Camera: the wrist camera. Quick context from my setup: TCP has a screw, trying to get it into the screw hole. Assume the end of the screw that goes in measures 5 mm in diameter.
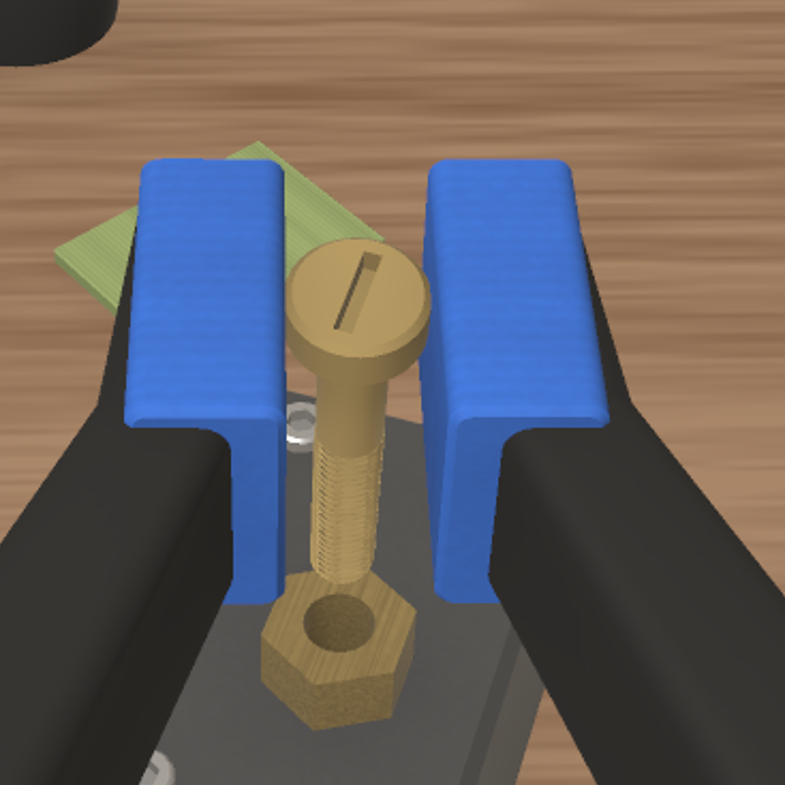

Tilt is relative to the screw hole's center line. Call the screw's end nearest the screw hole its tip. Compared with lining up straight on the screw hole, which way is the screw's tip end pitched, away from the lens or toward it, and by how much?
Away from the lens, 10°

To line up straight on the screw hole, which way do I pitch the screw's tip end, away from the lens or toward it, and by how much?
Toward the lens, 10°

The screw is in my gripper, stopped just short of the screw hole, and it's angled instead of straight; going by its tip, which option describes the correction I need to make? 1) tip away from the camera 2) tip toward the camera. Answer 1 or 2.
2
